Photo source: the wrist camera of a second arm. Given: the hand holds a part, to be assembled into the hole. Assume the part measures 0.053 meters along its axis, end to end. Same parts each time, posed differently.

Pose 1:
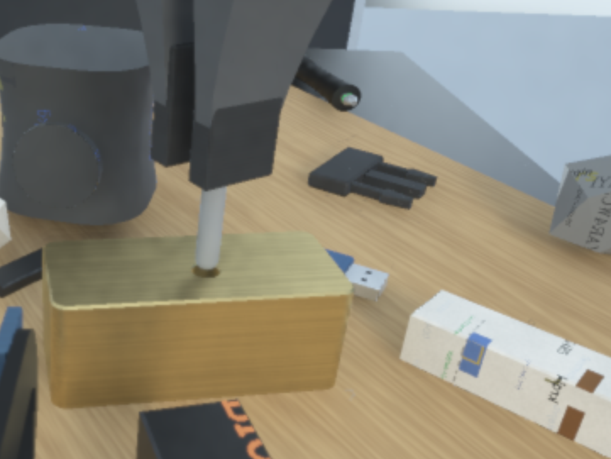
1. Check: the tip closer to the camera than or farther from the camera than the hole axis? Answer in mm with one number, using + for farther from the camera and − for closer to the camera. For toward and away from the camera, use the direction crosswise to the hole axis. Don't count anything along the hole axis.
0
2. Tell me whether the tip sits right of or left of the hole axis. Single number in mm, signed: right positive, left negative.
0
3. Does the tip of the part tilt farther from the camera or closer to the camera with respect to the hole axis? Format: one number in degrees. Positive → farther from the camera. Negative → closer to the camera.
0
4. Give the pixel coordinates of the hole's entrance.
[205, 270]
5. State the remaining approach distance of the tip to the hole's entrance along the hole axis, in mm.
1 mm

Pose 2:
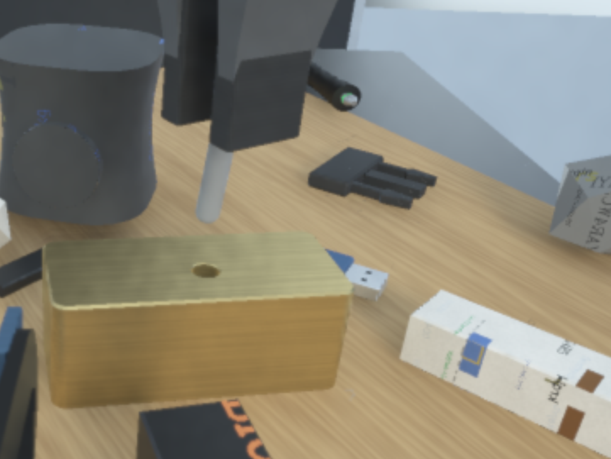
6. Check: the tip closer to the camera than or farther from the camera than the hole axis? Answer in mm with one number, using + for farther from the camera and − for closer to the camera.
-1
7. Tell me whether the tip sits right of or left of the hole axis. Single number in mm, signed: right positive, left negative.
-1
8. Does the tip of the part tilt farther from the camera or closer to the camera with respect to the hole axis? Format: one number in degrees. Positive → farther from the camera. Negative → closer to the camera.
11
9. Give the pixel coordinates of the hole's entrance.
[205, 270]
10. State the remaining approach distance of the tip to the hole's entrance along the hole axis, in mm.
15 mm
